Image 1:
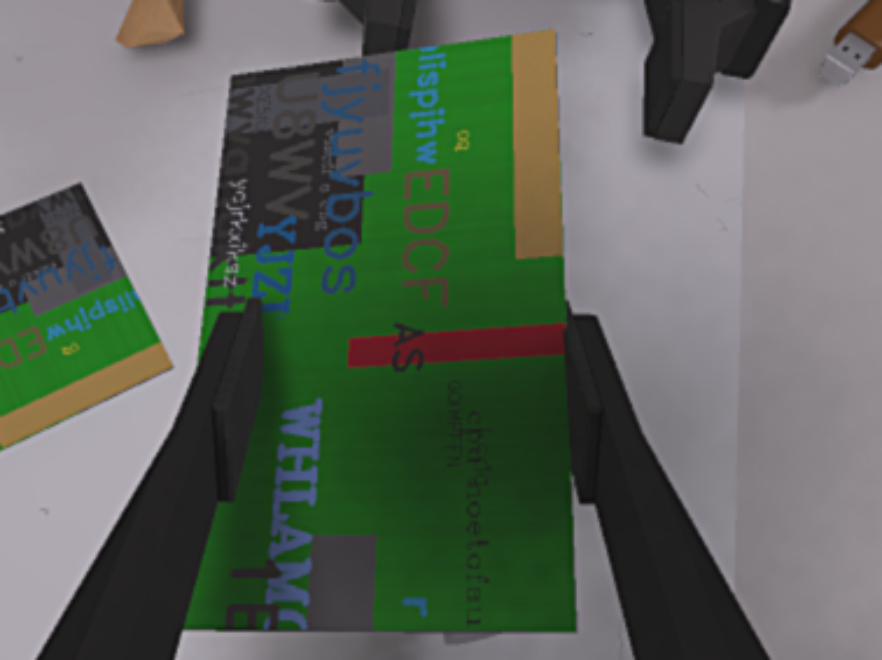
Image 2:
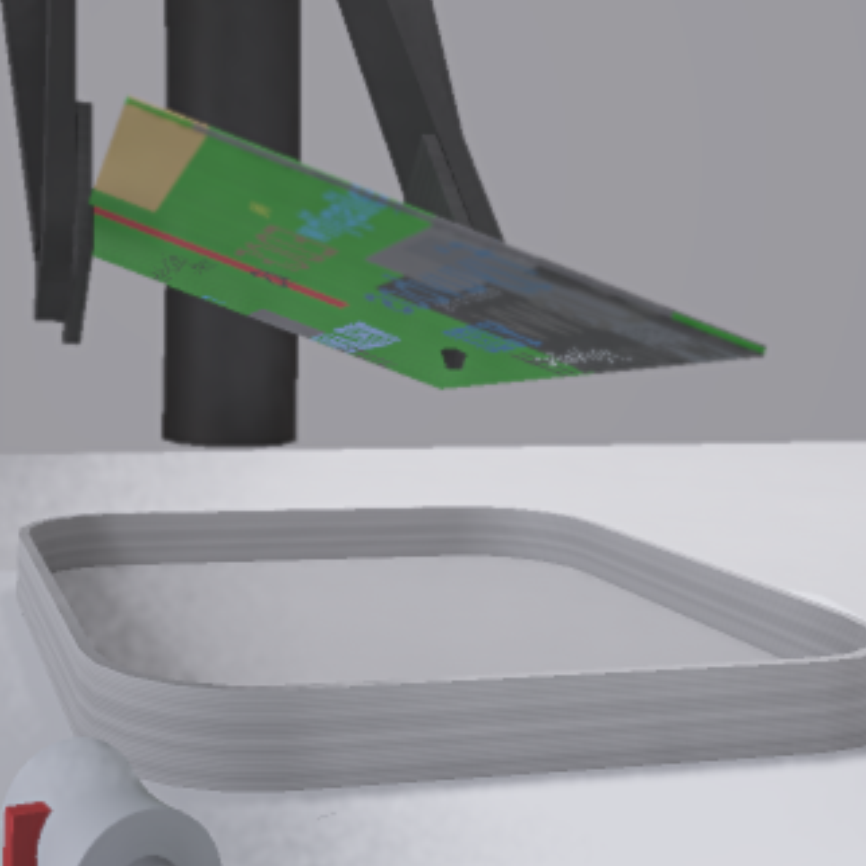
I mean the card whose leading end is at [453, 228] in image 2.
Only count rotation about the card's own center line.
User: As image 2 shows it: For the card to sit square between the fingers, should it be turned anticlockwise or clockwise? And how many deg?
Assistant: 16.8 deg anticlockwise
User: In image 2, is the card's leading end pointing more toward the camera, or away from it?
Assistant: Toward
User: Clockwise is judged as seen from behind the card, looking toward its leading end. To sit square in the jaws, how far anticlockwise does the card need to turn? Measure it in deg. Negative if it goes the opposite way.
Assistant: -16.8
